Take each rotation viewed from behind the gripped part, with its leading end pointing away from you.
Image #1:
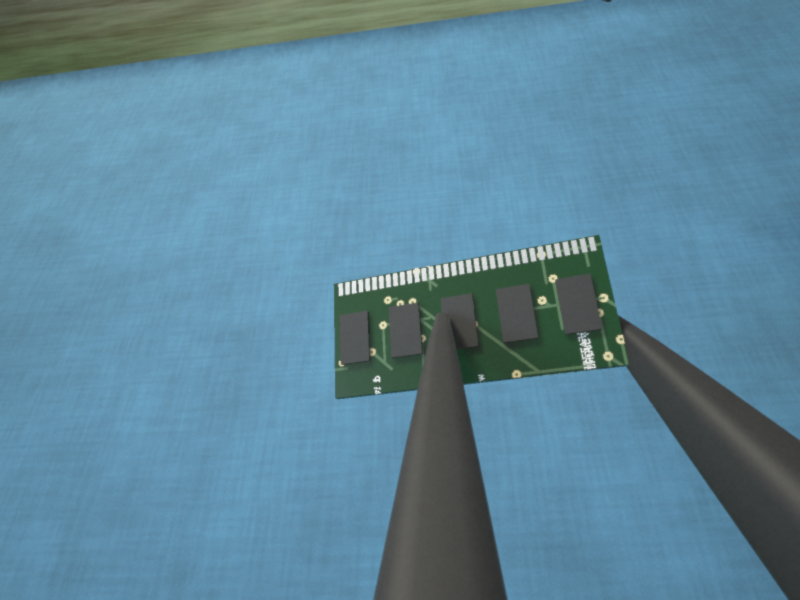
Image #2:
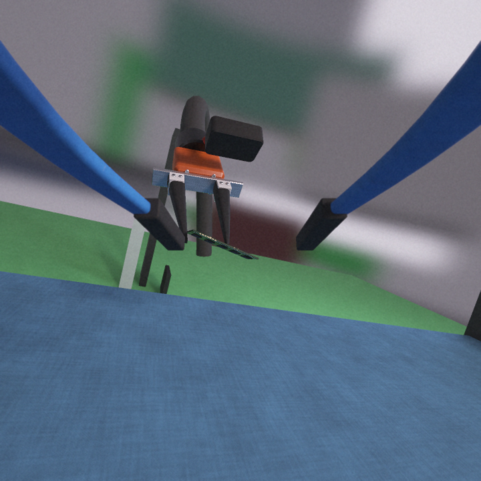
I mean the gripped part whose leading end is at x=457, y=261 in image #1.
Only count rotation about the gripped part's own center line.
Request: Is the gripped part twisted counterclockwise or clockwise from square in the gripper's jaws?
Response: counterclockwise
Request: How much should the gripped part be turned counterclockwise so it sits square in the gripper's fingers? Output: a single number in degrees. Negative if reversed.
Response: -18
